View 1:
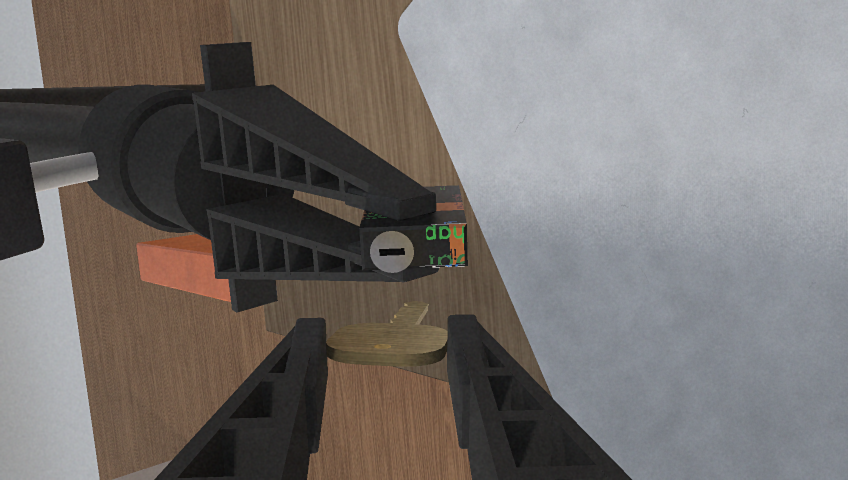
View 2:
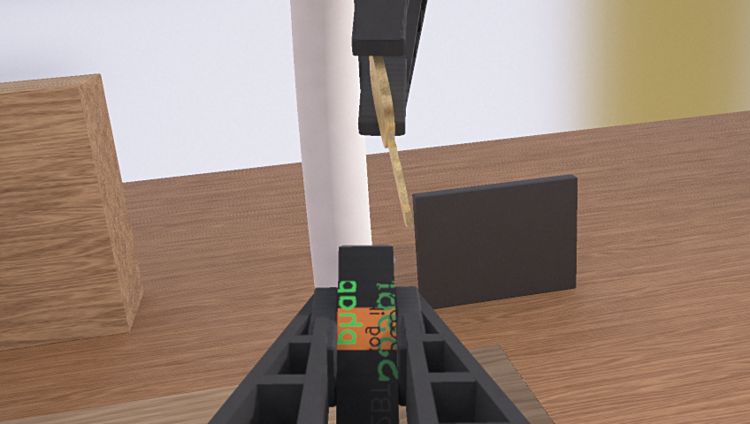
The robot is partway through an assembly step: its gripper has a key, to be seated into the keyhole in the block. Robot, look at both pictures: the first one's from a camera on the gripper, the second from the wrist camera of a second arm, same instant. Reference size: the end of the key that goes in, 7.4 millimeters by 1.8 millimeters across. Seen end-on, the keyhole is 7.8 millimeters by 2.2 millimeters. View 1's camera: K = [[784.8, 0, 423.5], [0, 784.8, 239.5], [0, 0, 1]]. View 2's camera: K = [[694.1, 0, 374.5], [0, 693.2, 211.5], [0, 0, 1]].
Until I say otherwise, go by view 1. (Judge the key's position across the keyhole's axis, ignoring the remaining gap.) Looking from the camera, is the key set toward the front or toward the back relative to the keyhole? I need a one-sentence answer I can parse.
It is set toward the back.
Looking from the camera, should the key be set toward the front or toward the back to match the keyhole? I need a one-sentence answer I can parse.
It should be set toward the front.
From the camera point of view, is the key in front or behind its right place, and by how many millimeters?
Behind, 10.6 mm
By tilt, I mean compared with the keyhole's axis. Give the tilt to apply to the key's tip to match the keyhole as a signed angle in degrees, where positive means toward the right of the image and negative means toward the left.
-9°
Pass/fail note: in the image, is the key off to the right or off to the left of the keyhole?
Off to the right
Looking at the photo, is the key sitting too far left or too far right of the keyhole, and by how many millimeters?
Too far right, 8.5 mm
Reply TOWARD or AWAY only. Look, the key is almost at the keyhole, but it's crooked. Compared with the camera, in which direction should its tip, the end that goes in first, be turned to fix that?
TOWARD
